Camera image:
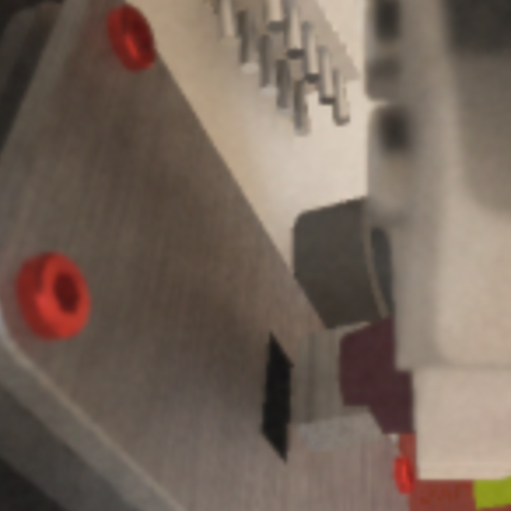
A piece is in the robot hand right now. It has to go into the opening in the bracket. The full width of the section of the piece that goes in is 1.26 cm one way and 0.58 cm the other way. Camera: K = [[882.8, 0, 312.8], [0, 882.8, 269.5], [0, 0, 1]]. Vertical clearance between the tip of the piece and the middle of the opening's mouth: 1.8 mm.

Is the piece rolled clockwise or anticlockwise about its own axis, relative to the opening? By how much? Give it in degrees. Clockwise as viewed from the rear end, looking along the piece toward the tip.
0°
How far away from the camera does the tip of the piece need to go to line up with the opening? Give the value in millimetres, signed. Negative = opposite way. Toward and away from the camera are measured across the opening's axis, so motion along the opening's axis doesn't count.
-3.8
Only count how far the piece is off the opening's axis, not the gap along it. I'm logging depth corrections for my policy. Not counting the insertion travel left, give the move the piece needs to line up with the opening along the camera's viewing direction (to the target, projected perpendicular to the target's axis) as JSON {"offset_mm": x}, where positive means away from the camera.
{"offset_mm": -3.8}
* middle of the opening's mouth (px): [278, 396]
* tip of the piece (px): [303, 392]
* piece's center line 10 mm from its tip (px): [384, 377]
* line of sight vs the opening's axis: 69°
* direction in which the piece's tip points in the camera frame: [-0.93, 0.22, 0.29]
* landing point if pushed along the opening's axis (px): [289, 395]
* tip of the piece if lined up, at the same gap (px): [292, 393]
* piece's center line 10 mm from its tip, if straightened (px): [384, 377]
